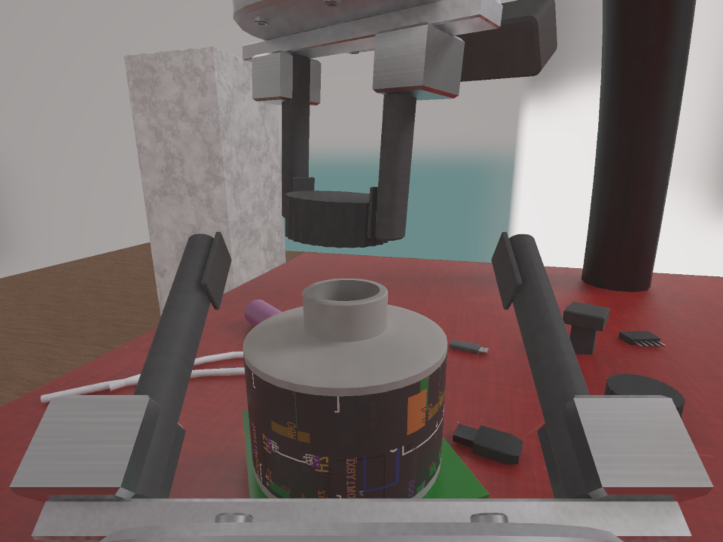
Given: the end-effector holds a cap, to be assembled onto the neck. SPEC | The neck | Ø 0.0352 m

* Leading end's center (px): (338, 236)
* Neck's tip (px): (345, 289)
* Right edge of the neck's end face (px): (385, 288)
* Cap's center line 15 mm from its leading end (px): (339, 198)
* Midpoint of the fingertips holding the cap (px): (337, 226)
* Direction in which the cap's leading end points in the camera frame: [-0.05, 0.96, 0.28]
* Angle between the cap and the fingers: 0°
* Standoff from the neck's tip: 22.7 mm
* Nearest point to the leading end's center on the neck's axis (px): (344, 235)
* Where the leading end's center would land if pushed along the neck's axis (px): (339, 290)
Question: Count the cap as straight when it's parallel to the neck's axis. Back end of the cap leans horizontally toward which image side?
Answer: Right
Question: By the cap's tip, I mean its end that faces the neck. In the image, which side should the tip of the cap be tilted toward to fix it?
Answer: Right
